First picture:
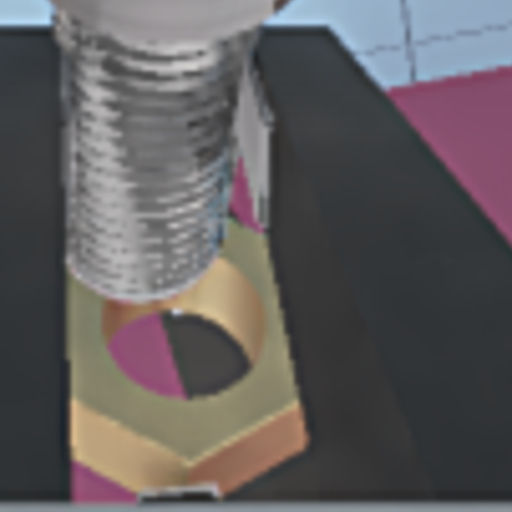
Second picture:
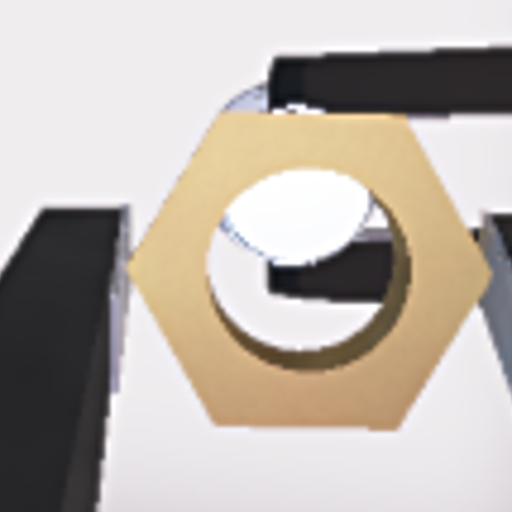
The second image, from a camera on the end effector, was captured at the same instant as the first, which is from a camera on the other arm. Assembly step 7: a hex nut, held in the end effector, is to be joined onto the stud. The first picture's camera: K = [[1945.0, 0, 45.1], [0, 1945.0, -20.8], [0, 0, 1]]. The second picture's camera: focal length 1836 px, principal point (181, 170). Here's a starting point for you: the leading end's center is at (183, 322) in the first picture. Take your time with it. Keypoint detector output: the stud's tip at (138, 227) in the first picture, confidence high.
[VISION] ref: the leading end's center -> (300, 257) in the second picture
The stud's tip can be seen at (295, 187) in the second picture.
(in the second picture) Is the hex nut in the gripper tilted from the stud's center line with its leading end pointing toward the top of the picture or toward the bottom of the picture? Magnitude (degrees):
0.0 degrees
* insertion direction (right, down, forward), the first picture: [0.00, -0.56, -0.83]
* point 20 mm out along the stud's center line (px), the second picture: (298, 197)
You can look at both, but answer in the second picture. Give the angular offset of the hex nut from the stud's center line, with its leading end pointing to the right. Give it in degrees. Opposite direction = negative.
-2.0
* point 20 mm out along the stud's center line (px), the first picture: (130, 319)
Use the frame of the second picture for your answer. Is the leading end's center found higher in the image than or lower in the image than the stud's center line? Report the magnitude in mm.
lower, 5.3 mm
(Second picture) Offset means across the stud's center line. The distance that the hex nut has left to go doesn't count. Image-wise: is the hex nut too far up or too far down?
Too far down
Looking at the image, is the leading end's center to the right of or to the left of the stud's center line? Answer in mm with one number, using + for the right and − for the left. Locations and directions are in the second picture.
0.2
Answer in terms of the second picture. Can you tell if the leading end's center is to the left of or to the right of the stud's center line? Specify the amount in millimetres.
right, 0.2 mm
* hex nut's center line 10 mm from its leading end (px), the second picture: (306, 267)
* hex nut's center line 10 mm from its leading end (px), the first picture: (178, 365)
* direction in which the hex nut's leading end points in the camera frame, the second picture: [0.01, -0.04, 1.00]
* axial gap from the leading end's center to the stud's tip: 20.1 mm
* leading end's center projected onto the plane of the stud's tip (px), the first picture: (196, 229)
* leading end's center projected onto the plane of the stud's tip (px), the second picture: (297, 240)
